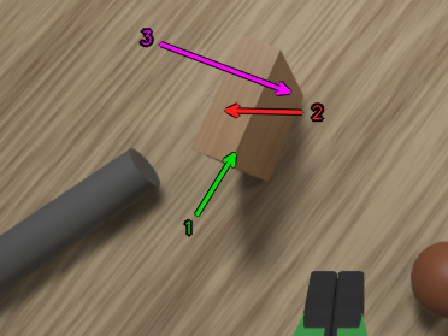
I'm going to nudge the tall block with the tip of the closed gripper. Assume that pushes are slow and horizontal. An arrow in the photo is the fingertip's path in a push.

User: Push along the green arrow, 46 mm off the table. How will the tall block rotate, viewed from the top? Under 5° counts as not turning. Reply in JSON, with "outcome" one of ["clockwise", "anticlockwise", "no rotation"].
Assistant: {"outcome": "no rotation"}
